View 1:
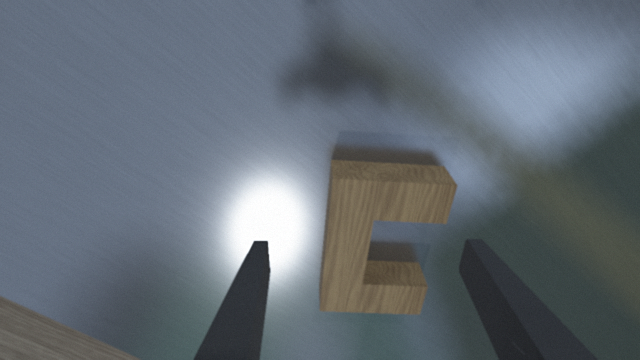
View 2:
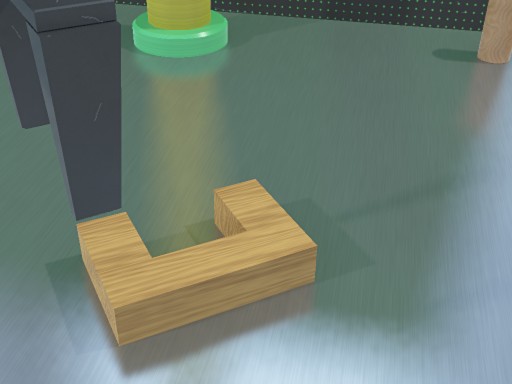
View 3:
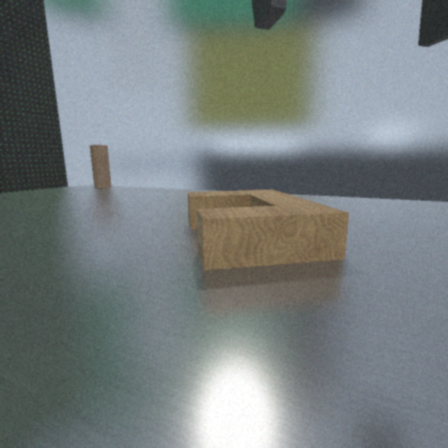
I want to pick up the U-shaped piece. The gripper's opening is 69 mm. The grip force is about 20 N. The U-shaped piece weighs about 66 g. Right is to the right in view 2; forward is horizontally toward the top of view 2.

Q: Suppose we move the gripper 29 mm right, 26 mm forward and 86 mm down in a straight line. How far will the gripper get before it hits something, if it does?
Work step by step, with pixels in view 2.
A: Path of the gripper's tip: [65, 163] to [165, 290]
Height above the table: 93 mm to 8 mm
After 78 mm, a finger hits the U-shaped piece at [113, 236].
Answer: About 78 mm
